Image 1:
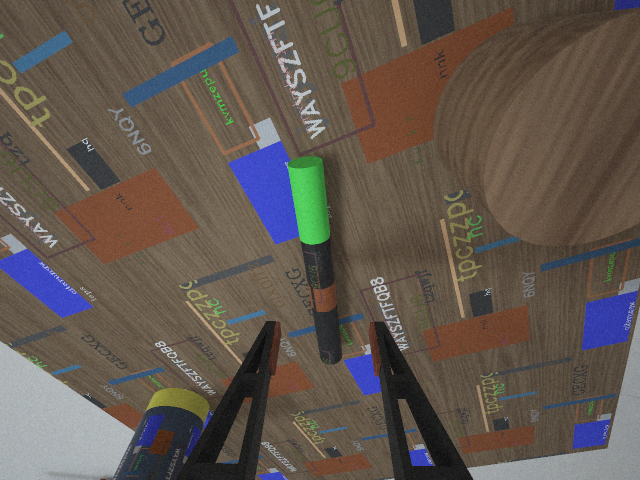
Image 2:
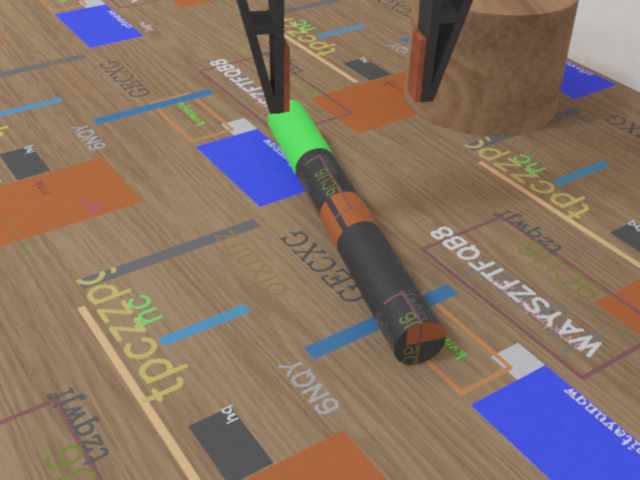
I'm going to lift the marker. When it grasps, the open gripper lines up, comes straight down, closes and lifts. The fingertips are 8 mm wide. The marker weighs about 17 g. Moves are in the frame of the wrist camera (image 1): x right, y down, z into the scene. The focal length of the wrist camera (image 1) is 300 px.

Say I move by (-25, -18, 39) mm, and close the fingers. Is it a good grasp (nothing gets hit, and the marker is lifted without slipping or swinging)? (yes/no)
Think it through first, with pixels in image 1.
Open fingertips: (247, 278) and (315, 278)
Their height above the table: 5 mm
Way in: a finger hits the marker at (321, 295).
Answer: no

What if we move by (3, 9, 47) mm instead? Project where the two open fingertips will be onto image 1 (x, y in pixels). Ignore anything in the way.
(294, 320) and (360, 320)

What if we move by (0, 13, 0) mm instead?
(280, 354) and (368, 354)
